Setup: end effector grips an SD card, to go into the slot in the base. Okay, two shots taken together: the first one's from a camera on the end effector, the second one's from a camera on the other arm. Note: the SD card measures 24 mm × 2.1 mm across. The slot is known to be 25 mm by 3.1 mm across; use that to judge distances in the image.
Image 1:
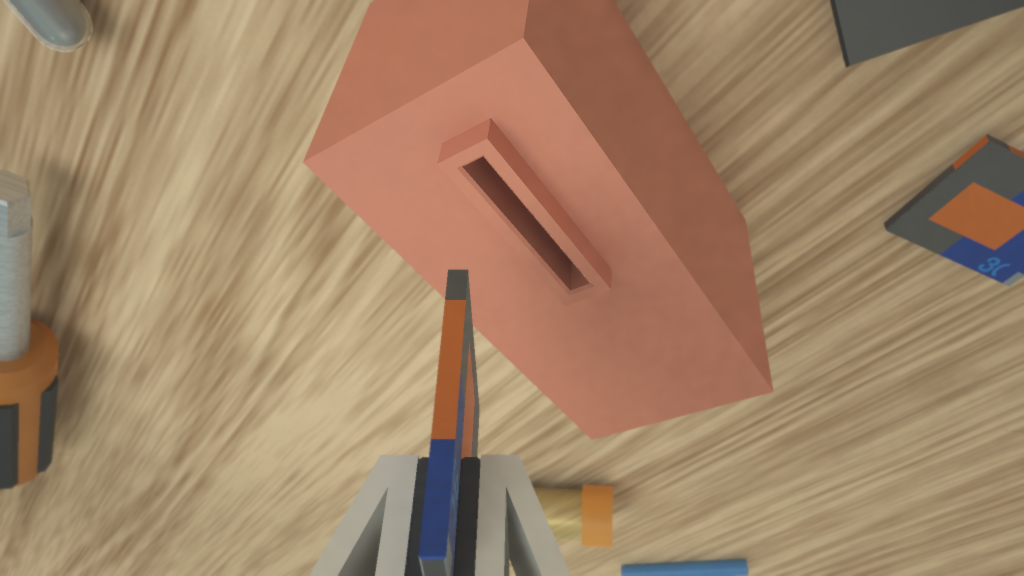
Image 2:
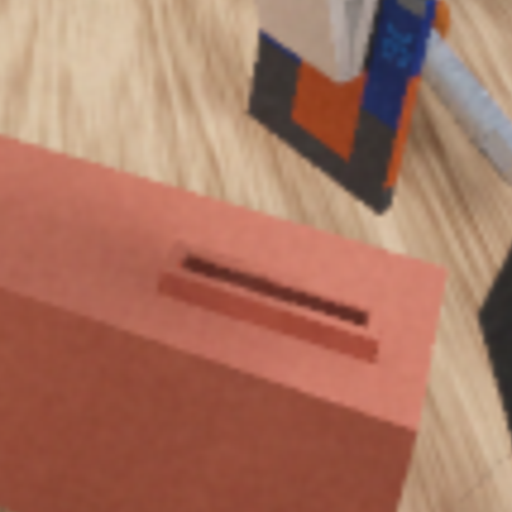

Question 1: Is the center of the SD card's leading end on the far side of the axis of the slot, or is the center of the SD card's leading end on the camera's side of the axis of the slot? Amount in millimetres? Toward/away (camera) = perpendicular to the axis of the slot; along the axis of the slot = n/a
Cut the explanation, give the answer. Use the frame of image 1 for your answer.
far side, 3 mm
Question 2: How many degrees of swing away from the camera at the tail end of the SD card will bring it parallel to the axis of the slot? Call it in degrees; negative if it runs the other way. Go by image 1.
3.9
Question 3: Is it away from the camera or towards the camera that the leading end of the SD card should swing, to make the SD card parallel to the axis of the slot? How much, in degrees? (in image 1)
towards, 3.9°
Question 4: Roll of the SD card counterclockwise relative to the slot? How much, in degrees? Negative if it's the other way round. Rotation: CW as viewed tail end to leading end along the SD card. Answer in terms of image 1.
-32.7
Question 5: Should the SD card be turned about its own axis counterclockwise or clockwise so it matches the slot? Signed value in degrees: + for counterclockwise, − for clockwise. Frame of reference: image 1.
32.7
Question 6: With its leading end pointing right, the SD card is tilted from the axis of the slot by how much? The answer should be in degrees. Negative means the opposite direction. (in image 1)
-4.0
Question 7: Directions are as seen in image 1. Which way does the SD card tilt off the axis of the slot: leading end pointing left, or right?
left
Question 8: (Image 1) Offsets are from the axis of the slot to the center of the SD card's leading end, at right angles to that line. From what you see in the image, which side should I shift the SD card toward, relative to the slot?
The right
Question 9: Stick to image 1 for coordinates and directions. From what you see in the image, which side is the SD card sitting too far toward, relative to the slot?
The left
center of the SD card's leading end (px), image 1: (465, 344)
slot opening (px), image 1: (530, 231)
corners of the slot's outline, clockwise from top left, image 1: (461, 169), (482, 158), (589, 285), (570, 292)
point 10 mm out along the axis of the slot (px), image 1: (523, 289)
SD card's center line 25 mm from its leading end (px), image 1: (450, 548)
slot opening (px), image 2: (272, 287)
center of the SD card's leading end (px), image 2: (314, 160)
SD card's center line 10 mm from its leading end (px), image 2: (326, 100)
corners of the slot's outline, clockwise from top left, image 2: (186, 252), (369, 310), (365, 325), (180, 265)
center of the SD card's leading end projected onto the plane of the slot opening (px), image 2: (295, 264)
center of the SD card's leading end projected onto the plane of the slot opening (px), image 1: (482, 239)
